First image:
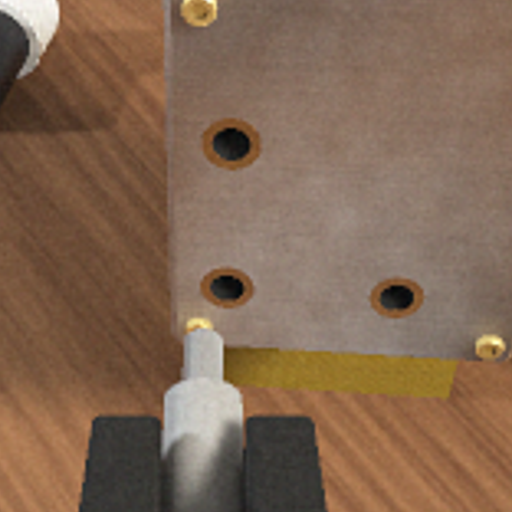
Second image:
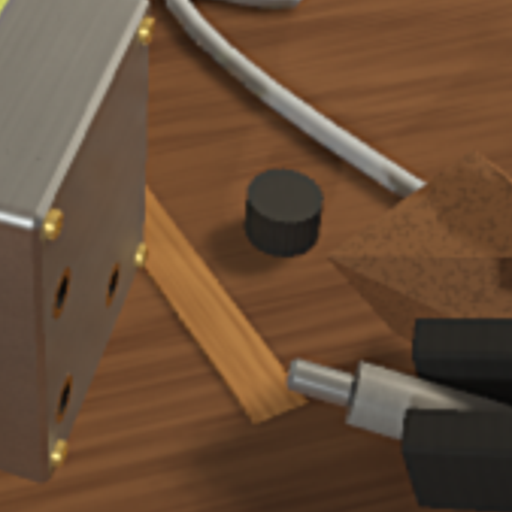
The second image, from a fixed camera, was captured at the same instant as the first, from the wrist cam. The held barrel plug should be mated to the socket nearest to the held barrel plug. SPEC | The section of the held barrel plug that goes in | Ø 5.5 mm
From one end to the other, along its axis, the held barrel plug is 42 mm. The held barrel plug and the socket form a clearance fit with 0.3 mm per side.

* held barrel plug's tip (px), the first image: (202, 336)
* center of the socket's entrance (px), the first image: (231, 144)
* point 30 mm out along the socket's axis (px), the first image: (217, 269)
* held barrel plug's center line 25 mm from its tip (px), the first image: (202, 490)
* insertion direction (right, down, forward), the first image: [0.08, -0.78, 0.62]
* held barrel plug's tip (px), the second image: (288, 372)
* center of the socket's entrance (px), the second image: (62, 292)
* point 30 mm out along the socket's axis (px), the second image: (226, 339)
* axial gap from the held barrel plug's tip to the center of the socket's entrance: 41 mm
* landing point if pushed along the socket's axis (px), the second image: (59, 307)
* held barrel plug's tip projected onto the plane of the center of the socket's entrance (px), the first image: (223, 157)

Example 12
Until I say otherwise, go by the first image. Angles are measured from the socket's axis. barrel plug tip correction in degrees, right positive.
5

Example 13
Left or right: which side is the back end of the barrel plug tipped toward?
Right

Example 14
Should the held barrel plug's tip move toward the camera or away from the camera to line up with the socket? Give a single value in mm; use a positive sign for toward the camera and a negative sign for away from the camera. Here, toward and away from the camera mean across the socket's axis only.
3

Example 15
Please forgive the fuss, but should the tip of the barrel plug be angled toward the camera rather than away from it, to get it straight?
No

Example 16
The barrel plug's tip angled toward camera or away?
toward

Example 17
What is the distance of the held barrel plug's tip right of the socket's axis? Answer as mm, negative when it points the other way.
-1

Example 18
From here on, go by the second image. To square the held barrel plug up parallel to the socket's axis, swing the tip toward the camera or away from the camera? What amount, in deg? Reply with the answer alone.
away, 8°
